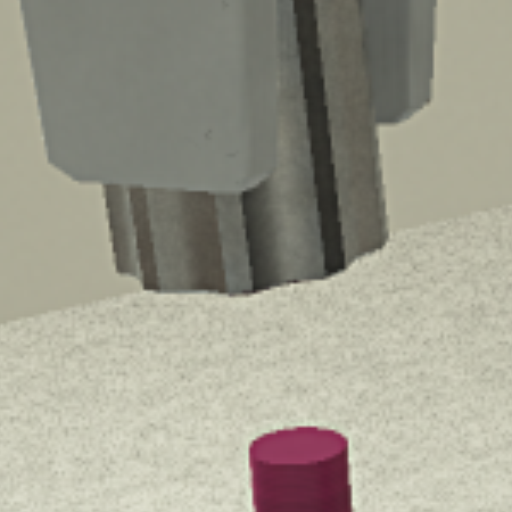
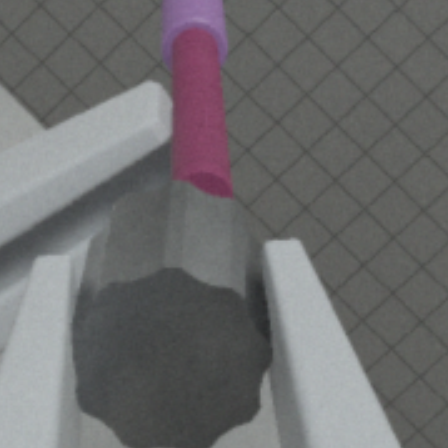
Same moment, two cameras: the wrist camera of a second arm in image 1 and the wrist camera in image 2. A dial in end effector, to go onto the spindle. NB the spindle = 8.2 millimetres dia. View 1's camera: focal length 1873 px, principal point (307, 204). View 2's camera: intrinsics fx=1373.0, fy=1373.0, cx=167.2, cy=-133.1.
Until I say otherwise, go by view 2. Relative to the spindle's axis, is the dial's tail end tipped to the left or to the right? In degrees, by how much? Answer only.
2.4 deg left
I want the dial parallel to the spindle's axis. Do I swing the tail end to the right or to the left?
Right
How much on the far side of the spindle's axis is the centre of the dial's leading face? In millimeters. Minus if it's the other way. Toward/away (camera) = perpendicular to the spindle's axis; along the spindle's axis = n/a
-0.5
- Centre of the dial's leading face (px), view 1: (253, 251)
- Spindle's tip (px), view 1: (297, 445)
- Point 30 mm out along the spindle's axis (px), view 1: (268, 90)
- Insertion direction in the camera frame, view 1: [0.08, 0.97, 0.25]
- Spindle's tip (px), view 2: (202, 200)
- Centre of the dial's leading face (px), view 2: (176, 264)
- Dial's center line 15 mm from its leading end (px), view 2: (171, 328)
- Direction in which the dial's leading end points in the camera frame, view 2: [0.04, -0.19, 0.98]
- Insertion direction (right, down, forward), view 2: [0.00, -0.21, 0.98]
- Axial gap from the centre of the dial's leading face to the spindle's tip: 17.7 mm
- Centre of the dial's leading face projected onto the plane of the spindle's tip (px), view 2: (175, 198)
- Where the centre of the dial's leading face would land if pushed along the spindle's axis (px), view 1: (271, 460)
